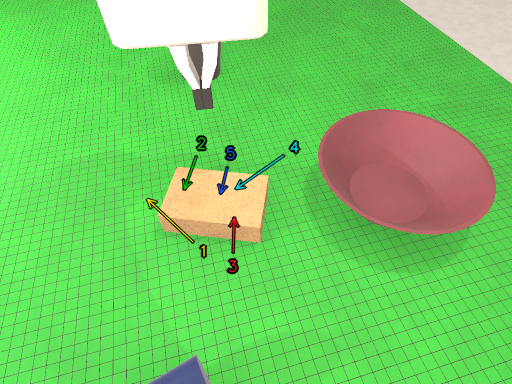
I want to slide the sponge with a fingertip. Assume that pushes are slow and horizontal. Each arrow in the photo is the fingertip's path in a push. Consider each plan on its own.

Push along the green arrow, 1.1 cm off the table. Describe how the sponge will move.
It slides, and turns counterclockwise by about 20° (seen from above).

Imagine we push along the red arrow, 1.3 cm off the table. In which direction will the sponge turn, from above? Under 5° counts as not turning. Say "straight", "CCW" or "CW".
CCW
